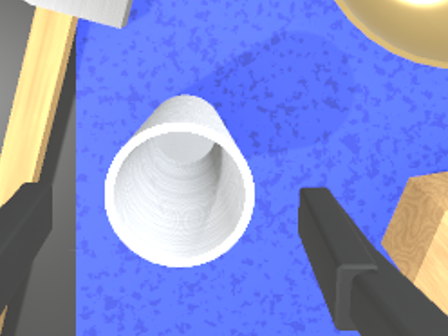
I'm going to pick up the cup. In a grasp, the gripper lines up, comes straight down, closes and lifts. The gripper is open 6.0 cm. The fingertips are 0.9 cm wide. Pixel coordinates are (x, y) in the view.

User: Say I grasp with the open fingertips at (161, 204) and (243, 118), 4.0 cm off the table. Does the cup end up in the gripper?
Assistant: No.
